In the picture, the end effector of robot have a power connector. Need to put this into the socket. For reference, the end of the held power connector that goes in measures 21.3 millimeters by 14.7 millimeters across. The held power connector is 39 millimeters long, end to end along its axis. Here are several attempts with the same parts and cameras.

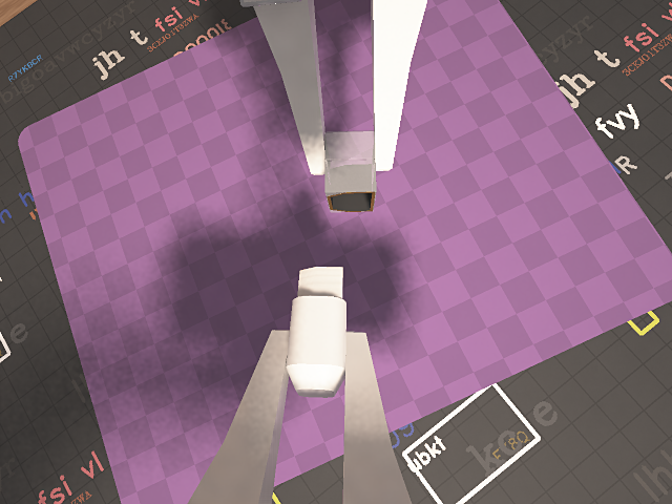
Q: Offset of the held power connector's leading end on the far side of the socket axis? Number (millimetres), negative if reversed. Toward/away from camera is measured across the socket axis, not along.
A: -6.6
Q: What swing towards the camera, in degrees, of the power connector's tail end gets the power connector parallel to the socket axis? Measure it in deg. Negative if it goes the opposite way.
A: -20
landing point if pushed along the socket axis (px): (322, 197)

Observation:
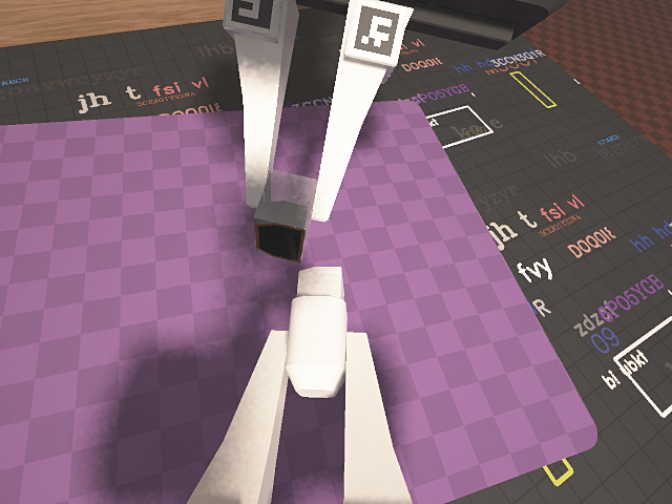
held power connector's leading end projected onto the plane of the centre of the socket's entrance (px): (328, 252)

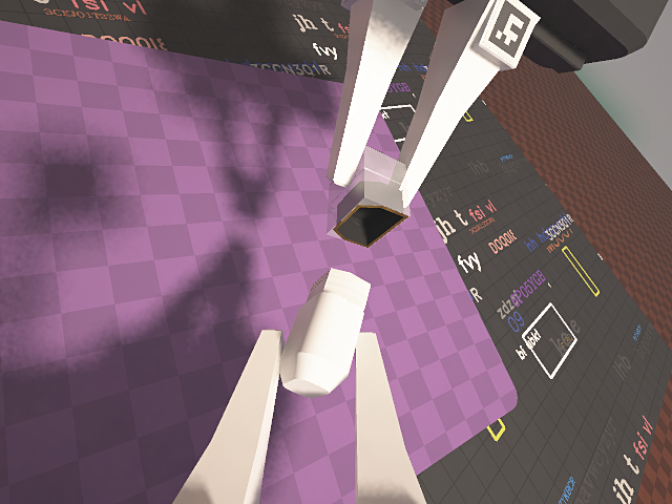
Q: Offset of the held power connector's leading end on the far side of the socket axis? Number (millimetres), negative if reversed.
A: 15.4
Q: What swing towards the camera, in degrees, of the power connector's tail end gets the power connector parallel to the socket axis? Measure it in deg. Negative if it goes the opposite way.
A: -9
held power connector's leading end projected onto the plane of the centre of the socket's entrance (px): (339, 248)

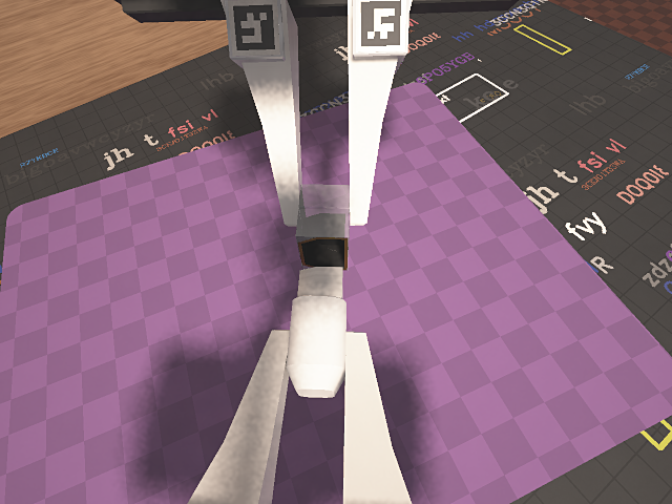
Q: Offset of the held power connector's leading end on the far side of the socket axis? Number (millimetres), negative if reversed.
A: 0.0
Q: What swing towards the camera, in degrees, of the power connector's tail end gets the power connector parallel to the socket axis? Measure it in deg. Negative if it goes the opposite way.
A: 0
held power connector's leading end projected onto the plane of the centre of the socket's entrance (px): (323, 254)
